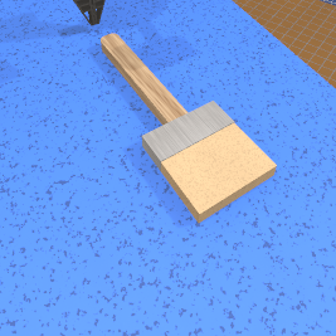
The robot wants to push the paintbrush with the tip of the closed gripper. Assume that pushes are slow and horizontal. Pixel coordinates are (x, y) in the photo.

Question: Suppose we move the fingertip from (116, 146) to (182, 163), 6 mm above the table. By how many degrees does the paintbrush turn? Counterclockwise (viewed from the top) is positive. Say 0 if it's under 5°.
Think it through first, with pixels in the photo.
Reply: In the photo, it goes mostly right.
The center of mass is at (179, 124).
The push's line passes below the center of mass.
Pushing right, below the center of mass, turns it counterclockwise.
Answer: 10
